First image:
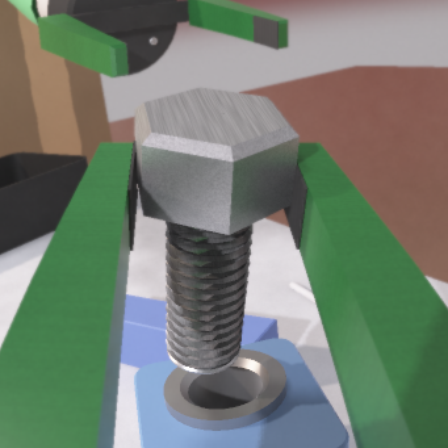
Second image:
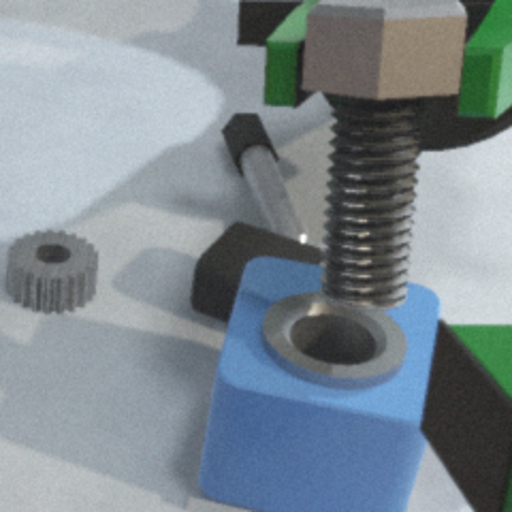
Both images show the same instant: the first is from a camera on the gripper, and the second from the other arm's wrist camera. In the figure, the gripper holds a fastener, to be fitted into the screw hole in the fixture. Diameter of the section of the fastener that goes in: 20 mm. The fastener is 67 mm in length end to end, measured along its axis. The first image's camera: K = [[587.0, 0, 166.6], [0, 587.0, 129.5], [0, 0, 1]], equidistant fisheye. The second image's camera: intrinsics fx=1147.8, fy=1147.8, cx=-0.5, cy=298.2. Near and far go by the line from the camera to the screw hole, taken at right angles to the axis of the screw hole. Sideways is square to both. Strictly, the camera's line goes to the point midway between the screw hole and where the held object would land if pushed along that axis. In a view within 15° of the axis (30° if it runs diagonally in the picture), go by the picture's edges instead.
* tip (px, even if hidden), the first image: (203, 349)
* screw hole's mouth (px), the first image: (224, 381)
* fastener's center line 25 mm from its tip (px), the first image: (207, 275)
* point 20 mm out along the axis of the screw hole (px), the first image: (215, 319)
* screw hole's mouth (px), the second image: (334, 332)
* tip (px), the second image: (361, 297)
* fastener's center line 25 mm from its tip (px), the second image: (370, 192)
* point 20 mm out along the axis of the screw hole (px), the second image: (350, 263)
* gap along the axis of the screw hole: 12 mm
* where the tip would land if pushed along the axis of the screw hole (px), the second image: (352, 337)
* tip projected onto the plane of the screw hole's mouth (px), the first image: (209, 384)

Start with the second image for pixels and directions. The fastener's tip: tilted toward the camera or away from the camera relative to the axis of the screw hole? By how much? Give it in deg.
toward, 14°

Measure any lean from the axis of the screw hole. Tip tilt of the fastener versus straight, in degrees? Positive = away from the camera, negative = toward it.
-14°

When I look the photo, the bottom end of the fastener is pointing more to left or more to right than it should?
right

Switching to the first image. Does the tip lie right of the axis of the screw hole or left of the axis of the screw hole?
left

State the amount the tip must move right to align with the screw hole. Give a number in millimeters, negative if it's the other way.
+4

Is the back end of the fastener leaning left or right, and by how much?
Right, 9°

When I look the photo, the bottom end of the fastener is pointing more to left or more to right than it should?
left
